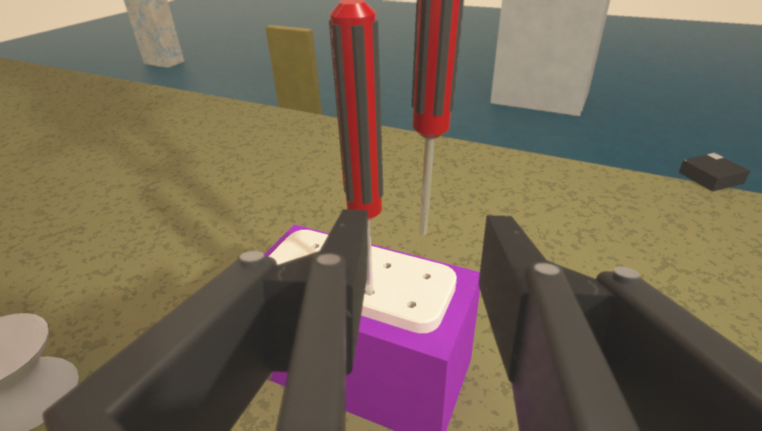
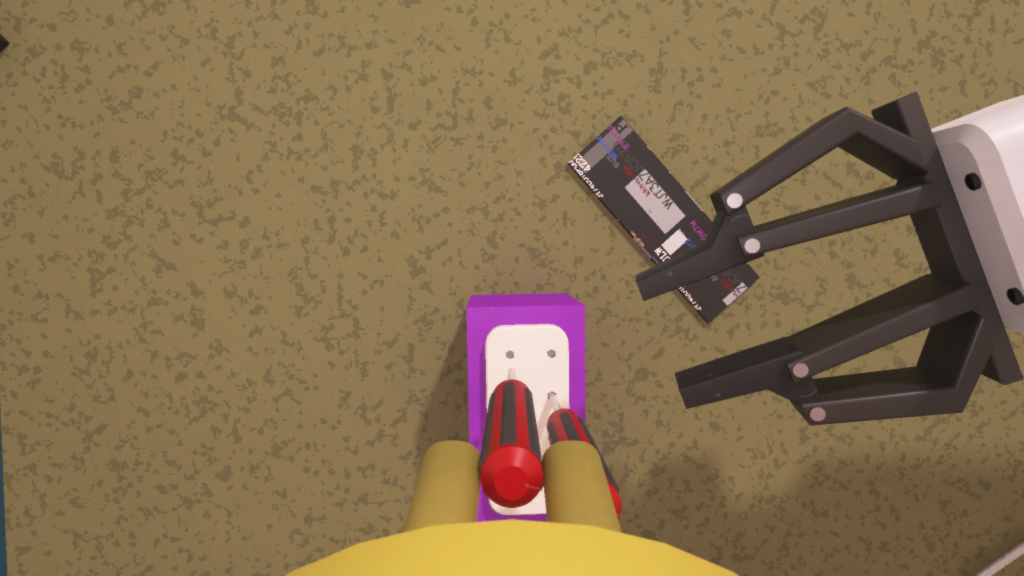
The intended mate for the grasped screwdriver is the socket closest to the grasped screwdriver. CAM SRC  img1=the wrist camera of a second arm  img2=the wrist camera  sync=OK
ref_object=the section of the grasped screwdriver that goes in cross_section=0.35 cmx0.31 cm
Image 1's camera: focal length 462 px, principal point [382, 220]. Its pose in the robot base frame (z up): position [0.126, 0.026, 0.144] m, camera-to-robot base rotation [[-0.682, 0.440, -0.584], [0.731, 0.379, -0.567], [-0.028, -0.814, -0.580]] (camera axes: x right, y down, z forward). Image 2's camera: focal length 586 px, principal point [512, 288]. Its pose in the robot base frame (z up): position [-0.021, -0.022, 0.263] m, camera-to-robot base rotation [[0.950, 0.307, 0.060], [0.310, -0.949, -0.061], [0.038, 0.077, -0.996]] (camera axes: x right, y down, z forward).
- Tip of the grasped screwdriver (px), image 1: [423, 233]
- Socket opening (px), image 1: [426, 275]
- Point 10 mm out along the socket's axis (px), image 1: [427, 258]
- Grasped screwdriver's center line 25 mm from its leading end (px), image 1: [426, 180]
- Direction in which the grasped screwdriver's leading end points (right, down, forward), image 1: [-0.01, 0.83, 0.56]
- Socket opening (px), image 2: [510, 355]
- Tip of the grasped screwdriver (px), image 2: [511, 371]
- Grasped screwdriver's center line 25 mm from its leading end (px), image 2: [511, 384]
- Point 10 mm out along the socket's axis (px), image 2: [510, 359]
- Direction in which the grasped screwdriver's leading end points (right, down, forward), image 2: [0.00, -0.05, 1.00]
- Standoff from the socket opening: 23.1 mm
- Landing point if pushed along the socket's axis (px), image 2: [509, 359]
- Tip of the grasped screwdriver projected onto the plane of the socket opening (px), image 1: [421, 274]
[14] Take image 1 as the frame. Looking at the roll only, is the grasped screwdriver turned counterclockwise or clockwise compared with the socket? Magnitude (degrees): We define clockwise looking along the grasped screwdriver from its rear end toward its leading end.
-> Hard to tell from this view: somewhere between 11 deg clockwise and 19 deg counterclockwise. A closer look or another angle would help.
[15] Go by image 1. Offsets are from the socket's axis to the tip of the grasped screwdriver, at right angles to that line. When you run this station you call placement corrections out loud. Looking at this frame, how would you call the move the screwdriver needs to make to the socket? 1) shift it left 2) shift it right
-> 2
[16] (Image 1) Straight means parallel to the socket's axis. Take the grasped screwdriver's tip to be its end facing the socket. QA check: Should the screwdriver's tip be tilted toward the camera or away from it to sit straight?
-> The tip should be tilted 2° away from the camera.
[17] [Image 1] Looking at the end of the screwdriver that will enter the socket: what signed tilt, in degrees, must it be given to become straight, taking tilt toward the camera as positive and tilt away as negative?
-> -2°
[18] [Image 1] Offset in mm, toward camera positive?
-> -0.7 mm
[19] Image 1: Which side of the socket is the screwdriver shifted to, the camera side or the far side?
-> The far side, 0.7 mm.
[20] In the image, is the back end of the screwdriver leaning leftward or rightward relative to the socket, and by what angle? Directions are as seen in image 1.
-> Rightward, 2°
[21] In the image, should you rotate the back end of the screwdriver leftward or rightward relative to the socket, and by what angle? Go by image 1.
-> Leftward, 2°
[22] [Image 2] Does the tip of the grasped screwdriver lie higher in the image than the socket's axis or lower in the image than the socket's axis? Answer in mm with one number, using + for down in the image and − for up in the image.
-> +2.2
